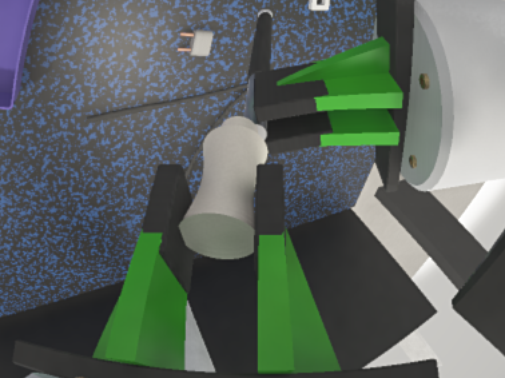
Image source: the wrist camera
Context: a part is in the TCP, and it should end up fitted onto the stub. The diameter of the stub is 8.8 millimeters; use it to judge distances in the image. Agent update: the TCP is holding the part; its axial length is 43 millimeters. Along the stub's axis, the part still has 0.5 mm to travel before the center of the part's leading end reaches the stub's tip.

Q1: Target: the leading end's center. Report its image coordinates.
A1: (239, 131)
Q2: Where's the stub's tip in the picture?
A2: (253, 134)
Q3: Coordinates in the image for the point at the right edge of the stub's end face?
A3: (266, 135)
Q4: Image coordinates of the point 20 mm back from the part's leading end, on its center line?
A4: (230, 172)
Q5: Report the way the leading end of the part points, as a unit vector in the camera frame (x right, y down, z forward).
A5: [0.02, -0.79, 0.61]
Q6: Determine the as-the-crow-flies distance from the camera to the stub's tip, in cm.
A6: 10.9 cm
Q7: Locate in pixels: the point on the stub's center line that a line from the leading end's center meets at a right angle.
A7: (253, 134)
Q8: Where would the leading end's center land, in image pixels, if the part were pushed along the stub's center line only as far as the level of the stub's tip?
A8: (239, 130)
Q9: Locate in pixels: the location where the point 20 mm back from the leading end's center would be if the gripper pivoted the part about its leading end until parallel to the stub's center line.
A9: (233, 172)
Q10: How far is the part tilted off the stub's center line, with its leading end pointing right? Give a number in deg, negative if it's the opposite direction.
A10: 3
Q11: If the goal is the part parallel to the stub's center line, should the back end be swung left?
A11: no
